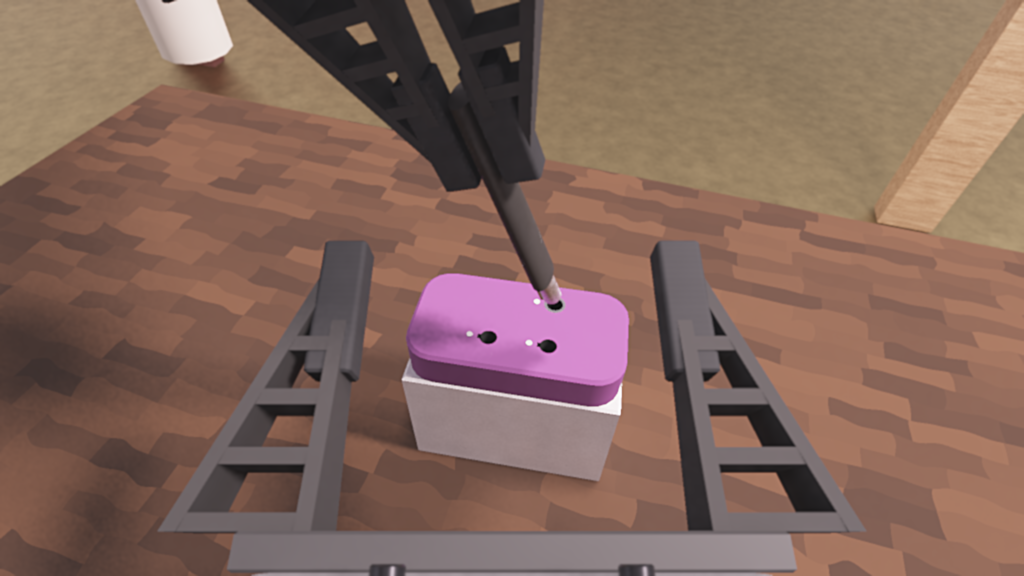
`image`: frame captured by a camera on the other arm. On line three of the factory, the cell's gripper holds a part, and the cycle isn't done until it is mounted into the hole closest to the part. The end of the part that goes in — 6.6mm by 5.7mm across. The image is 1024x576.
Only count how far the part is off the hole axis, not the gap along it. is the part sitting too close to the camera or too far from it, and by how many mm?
too close to the camera, 2.6 mm
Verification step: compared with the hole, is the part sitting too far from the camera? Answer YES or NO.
NO
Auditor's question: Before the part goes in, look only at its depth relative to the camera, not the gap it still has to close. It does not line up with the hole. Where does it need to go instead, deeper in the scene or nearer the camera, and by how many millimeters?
Deeper in the scene, 2.6 mm
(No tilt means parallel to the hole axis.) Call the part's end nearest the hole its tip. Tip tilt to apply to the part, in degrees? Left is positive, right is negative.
+20°
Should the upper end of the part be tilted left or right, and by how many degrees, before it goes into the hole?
Right, 20 degrees
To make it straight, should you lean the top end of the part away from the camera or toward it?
away
